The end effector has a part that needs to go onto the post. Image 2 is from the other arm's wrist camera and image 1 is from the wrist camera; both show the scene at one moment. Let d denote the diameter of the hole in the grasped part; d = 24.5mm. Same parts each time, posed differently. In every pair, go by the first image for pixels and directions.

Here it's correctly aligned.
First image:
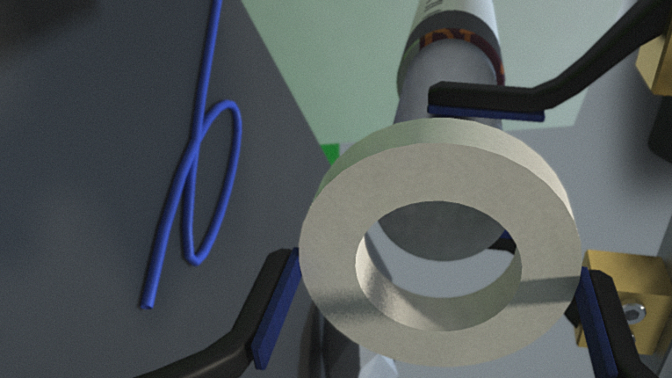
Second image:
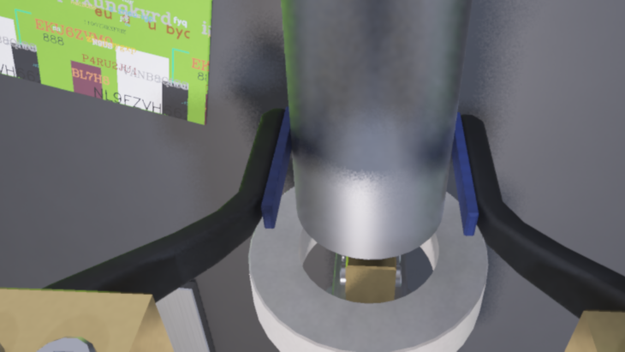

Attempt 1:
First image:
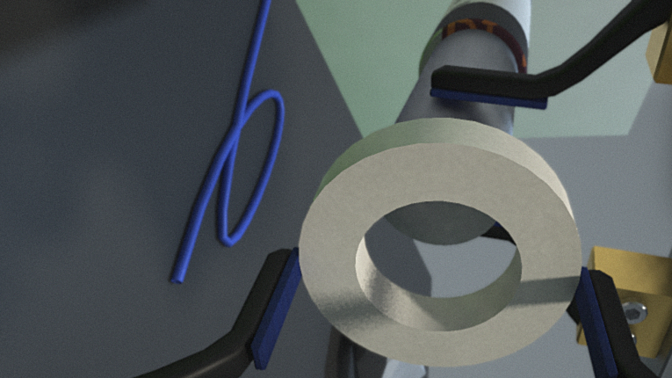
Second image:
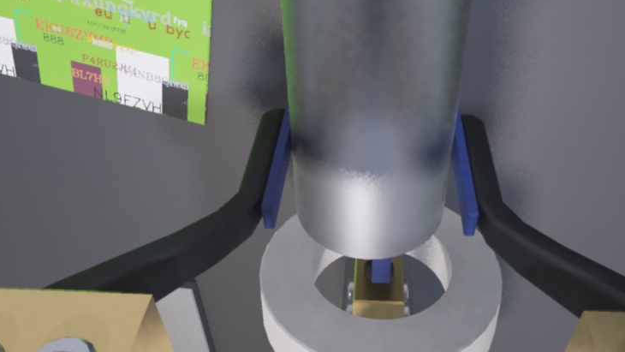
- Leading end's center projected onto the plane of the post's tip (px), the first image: (449, 201)

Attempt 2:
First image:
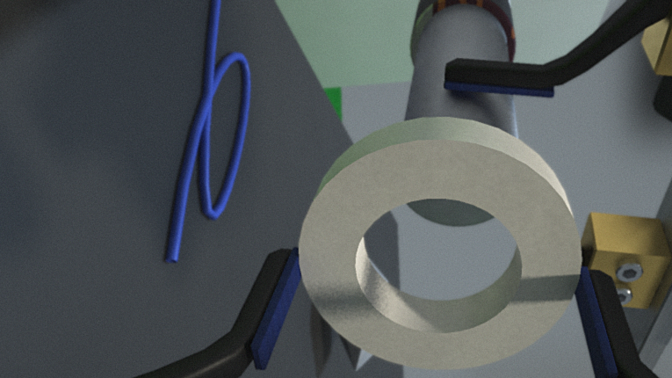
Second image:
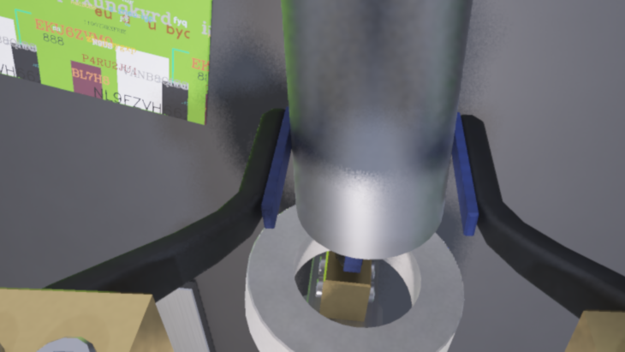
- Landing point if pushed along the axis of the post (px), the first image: (444, 169)

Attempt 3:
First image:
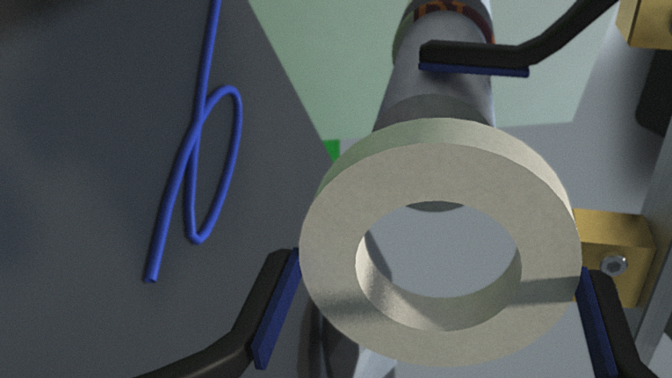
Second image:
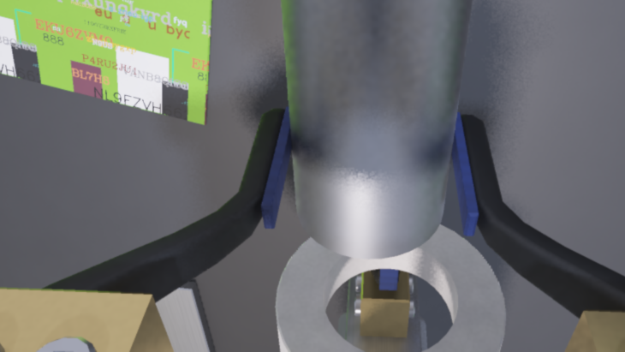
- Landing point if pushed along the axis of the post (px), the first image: (444, 178)
